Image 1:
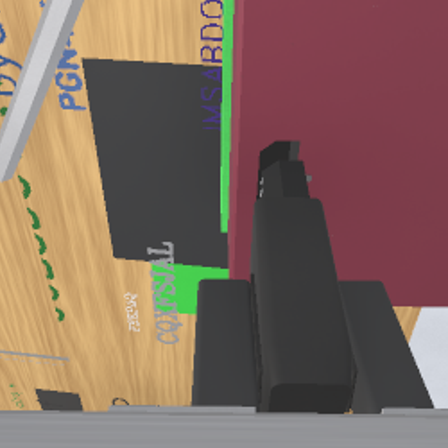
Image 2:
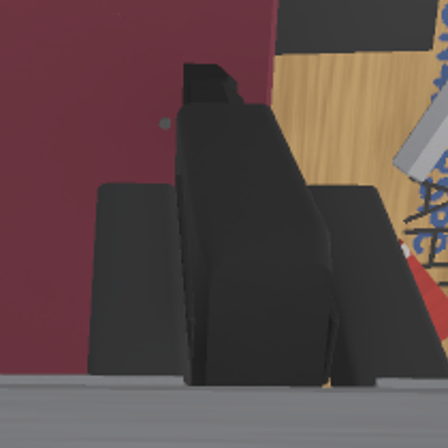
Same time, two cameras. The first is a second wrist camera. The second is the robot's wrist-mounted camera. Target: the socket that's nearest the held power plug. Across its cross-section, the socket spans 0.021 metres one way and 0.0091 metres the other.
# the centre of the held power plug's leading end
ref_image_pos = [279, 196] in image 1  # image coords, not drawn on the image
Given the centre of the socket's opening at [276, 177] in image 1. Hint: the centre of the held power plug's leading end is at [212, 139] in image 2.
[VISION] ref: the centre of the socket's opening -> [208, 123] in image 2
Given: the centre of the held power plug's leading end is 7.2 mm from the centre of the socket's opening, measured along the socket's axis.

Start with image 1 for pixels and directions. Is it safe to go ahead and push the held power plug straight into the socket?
Yes. It's lined up and straight, so push it straight in.
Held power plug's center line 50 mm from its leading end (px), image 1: [301, 389]
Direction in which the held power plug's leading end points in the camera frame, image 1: [0.01, -0.65, 0.76]
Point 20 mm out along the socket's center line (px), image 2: [220, 172]
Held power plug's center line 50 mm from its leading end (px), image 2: [258, 319]
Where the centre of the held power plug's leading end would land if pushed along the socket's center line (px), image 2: [208, 123]
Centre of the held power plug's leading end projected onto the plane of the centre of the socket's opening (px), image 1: [276, 177]
